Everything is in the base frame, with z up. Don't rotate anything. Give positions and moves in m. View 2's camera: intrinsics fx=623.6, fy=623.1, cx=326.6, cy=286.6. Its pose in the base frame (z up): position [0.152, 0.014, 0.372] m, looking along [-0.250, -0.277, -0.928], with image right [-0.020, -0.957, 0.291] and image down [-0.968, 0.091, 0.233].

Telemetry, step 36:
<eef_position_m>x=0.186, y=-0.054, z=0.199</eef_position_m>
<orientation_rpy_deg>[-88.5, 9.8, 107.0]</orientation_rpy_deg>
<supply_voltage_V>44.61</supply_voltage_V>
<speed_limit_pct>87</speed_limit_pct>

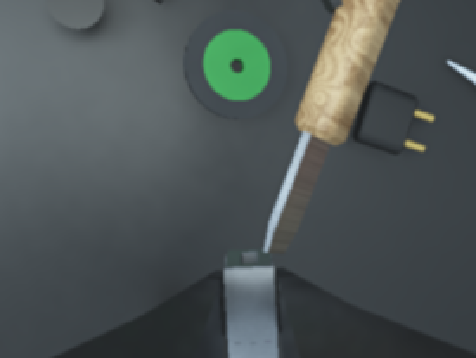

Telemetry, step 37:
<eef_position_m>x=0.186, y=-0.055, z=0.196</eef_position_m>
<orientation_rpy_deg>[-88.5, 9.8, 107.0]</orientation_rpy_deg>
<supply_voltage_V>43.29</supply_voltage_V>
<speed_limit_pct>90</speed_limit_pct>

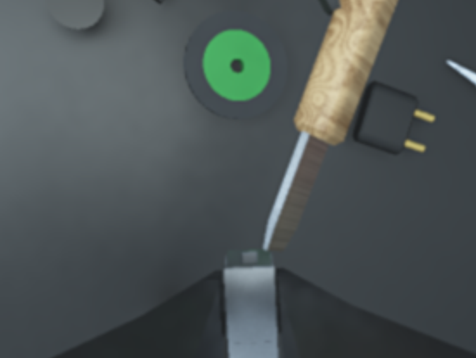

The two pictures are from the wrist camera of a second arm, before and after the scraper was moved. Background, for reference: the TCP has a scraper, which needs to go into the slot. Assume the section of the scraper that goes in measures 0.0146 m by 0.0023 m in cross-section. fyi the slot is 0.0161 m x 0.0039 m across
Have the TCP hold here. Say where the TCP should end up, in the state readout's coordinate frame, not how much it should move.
x=0.186, y=-0.055, z=0.196
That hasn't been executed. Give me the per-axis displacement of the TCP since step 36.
x=0.000, y=-0.001, z=-0.003
